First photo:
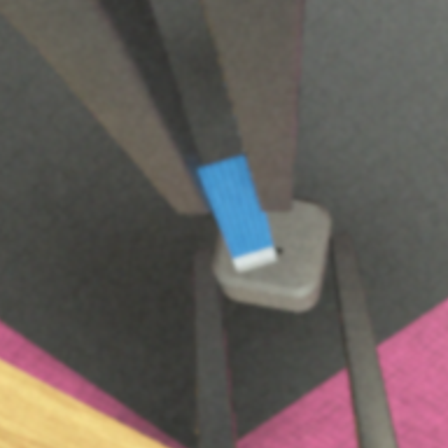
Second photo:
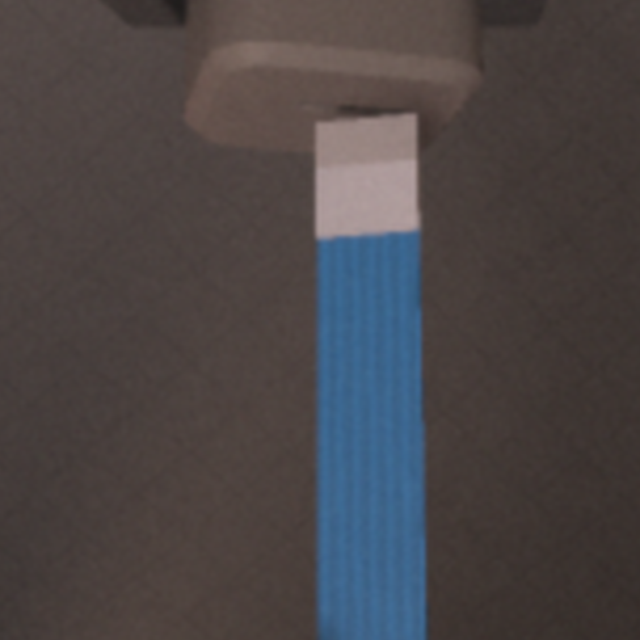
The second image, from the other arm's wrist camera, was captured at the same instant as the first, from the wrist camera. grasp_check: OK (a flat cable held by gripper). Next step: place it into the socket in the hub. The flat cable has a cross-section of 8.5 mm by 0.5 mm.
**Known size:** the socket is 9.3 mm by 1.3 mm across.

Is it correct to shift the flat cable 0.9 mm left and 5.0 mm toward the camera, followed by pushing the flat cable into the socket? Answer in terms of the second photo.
Not yet. That move goes the wrong way. Roll the flat cable 29° clockwise, as seen from its tail end. Move the flat cable 0.9 mm left and 5.0 mm away from the camera. Then slide it straight in.
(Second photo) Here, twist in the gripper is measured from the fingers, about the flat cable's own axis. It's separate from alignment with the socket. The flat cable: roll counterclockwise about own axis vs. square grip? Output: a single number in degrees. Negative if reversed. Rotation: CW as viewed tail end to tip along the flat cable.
17
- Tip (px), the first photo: (256, 265)
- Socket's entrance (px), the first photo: (260, 246)
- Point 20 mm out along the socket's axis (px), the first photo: (253, 217)
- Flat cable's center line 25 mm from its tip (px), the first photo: (246, 230)
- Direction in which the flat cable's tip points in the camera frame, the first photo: [0.01, 0.18, 0.98]
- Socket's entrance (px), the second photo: (356, 110)
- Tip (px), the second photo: (366, 119)
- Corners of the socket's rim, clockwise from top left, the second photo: (305, 103), (410, 112), (406, 117), (302, 108)
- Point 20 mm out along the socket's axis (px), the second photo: (358, 336)
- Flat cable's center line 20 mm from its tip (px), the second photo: (369, 355)
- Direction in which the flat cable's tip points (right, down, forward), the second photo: [-0.03, -0.96, 0.28]
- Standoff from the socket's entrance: 2.7 mm
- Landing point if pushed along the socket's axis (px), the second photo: (366, 88)
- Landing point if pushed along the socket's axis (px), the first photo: (257, 268)
